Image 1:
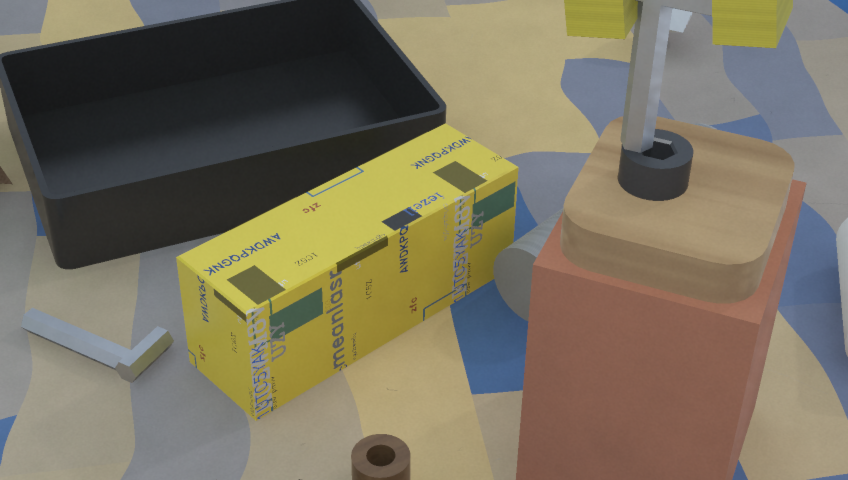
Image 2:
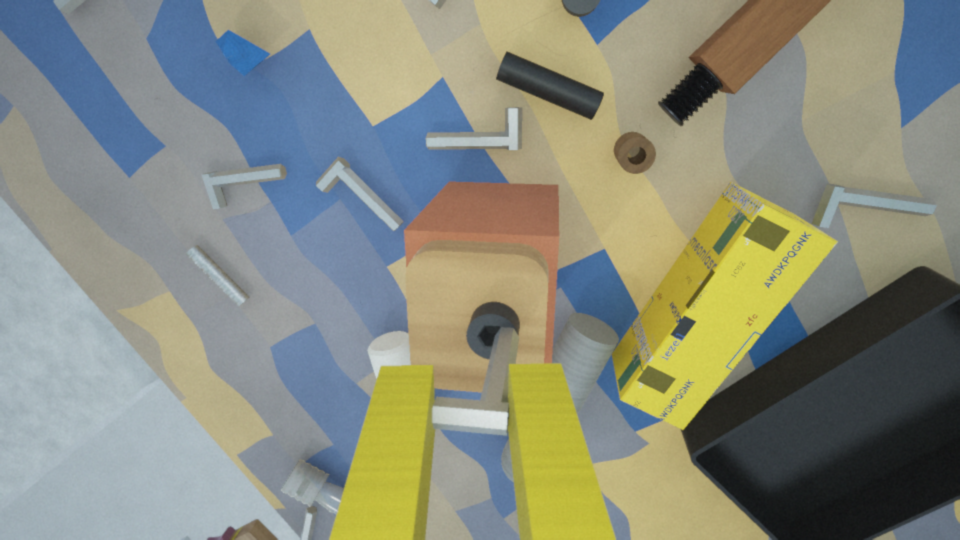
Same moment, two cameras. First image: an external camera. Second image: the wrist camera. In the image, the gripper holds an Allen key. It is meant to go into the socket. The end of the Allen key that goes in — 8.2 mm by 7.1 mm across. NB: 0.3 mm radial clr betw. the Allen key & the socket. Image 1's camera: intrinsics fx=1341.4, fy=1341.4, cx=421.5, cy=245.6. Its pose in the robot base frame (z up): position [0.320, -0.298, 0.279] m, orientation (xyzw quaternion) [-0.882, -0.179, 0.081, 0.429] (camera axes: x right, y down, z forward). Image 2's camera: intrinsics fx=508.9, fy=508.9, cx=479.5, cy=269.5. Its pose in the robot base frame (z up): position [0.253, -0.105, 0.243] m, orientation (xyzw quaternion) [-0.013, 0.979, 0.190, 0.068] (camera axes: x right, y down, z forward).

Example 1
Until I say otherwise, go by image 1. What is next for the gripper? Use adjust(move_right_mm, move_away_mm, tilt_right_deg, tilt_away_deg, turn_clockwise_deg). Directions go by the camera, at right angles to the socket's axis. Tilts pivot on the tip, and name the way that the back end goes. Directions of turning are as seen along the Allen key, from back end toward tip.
adjust(5.3, 0.0, 0, 0, 0)
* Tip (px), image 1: (636, 145)
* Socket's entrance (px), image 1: (657, 148)
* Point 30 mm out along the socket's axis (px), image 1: (672, 41)
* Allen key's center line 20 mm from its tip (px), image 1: (645, 75)
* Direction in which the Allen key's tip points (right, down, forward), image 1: [-0.01, 0.79, 0.62]
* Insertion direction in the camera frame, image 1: [-0.01, 0.79, 0.62]
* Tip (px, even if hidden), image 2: (507, 336)
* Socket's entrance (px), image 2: (491, 337)
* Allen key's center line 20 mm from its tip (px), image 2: (501, 368)
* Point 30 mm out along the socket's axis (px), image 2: (479, 389)
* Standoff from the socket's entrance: 0.2 mm
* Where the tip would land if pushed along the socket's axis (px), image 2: (507, 335)
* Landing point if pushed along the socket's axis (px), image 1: (636, 145)
